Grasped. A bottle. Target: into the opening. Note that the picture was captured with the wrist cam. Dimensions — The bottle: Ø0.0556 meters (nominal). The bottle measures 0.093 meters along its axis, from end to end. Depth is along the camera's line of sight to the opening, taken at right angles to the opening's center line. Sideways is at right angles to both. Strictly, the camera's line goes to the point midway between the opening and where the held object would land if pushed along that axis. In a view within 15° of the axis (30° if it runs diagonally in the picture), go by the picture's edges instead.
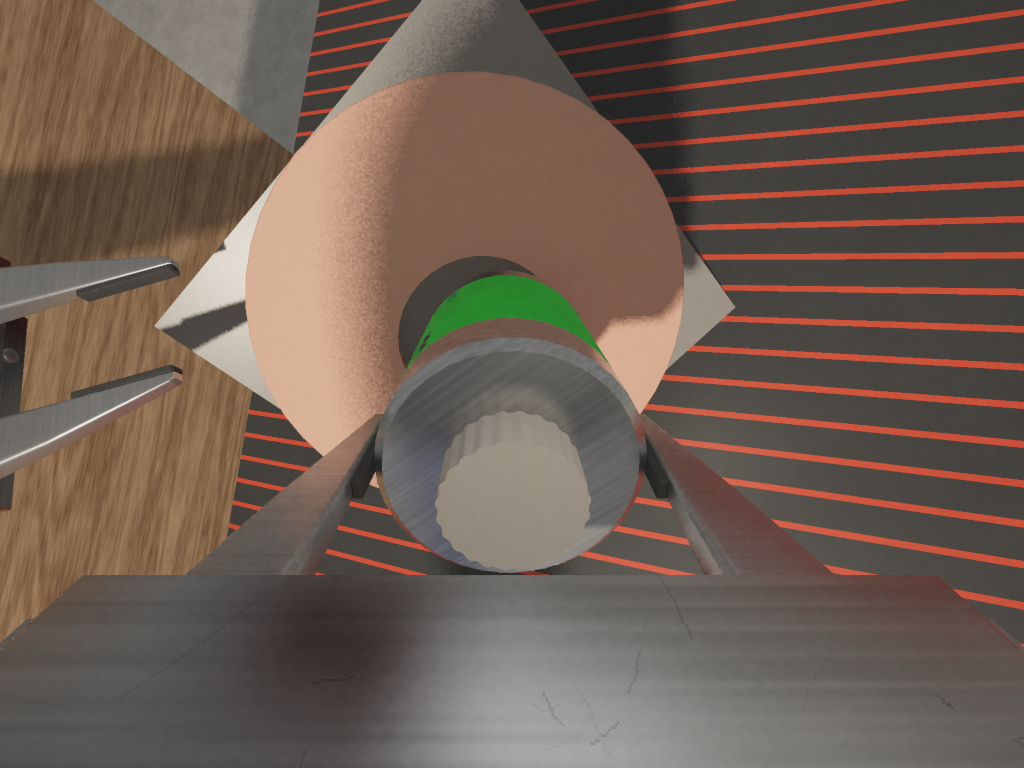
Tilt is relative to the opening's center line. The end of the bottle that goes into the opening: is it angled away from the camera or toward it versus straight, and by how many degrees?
Away from the camera, 6.1°
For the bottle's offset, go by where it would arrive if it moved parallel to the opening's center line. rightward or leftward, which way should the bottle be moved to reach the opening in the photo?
leftward
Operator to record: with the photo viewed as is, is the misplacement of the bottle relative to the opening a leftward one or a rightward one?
Rightward
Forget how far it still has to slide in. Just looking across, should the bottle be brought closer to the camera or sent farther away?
closer
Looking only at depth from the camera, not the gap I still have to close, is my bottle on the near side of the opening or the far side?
It's on the far side.
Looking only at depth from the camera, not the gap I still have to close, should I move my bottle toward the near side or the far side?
Toward the near side.
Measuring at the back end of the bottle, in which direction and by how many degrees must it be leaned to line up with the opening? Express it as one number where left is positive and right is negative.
-7.9°
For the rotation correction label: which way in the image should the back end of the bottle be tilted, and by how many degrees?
Right, 7.9°
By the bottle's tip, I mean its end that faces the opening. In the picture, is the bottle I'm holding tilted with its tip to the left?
No
